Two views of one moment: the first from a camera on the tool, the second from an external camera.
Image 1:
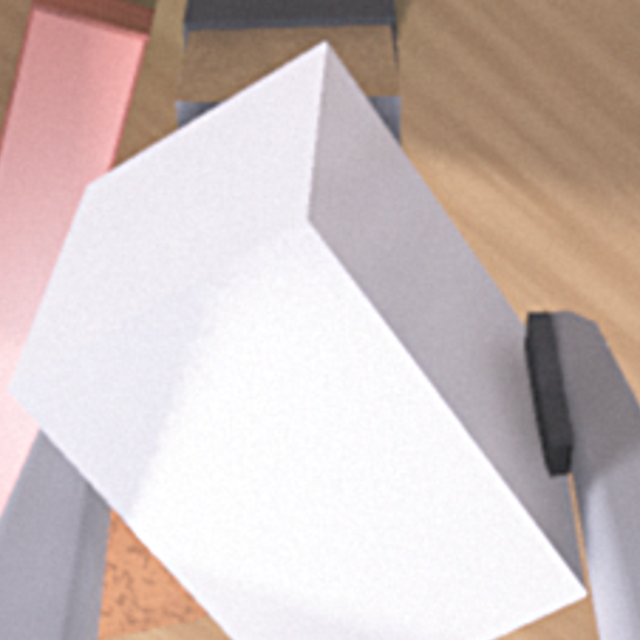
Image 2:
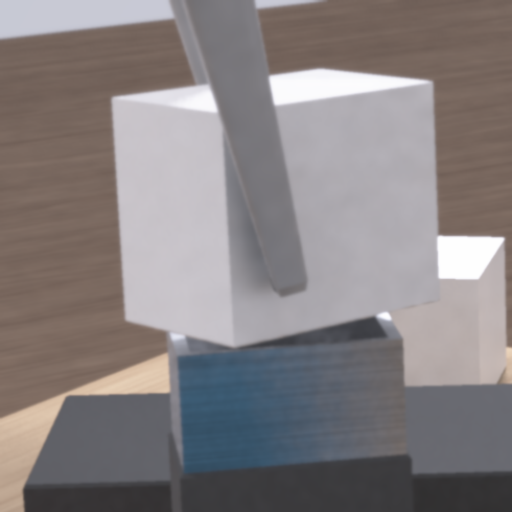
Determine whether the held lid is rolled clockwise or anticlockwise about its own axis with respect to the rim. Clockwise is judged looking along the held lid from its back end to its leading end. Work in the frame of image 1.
anticlockwise

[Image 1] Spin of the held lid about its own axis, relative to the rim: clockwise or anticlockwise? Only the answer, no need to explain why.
anticlockwise

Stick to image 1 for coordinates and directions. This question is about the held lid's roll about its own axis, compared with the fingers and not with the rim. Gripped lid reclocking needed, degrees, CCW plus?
-32°

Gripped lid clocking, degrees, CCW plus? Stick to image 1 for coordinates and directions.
+32°

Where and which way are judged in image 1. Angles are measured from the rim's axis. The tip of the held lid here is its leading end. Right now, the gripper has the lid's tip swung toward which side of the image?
Right
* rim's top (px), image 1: (296, 260)
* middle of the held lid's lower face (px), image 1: (326, 275)
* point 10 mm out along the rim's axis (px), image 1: (296, 316)
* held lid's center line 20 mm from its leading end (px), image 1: (316, 401)
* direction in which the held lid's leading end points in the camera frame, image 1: [0.00, -0.49, 0.87]
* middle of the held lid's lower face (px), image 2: (284, 311)
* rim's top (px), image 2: (282, 328)
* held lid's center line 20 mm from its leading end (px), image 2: (278, 174)
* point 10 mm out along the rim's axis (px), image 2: (279, 262)
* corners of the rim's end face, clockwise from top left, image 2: (165, 319), (381, 303), (403, 338), (177, 356)
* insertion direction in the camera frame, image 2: [0.01, 0.96, 0.27]
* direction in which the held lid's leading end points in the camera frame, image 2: [0.03, 0.98, 0.22]
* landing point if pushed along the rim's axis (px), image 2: (285, 333)
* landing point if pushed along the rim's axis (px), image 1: (326, 257)
